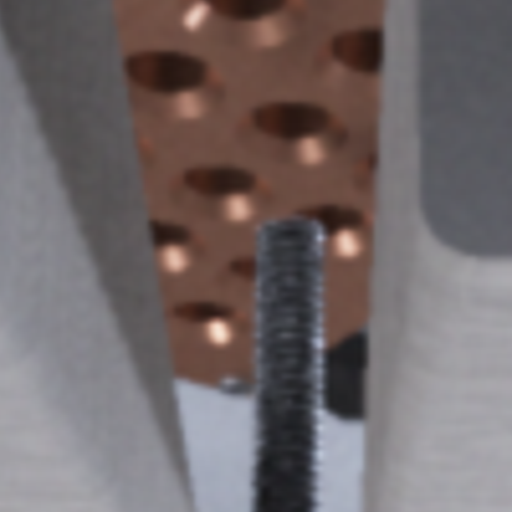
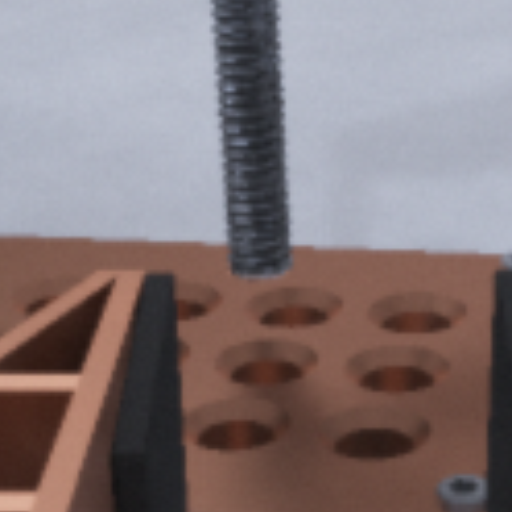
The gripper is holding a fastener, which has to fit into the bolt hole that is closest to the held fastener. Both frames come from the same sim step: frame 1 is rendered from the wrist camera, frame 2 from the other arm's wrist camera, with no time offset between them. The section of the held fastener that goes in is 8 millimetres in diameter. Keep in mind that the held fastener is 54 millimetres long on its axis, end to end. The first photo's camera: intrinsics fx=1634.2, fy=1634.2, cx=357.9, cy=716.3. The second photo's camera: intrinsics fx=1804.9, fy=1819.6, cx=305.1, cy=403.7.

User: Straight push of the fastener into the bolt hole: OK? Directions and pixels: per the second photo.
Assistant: Yes. It's lined up and straight, so guide it straight in.
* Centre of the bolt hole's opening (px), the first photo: x=291, y=133
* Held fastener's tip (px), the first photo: x=290, y=231
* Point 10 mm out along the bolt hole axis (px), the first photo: x=290, y=212
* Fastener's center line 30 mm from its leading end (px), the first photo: x=287, y=481
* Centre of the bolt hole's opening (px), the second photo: x=266, y=361
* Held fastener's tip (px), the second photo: x=260, y=268
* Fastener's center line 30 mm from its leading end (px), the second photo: x=245, y=20
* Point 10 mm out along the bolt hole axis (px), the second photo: x=261, y=286
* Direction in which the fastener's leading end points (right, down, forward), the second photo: [0.04, 0.89, 0.46]
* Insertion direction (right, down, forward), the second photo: [0.04, 0.89, 0.46]
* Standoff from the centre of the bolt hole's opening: 12 mm
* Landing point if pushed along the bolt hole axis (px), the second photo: x=266, y=361
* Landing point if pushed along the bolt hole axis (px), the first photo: x=291, y=133

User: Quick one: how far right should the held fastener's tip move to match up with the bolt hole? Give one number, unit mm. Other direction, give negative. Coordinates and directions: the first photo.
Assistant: 0
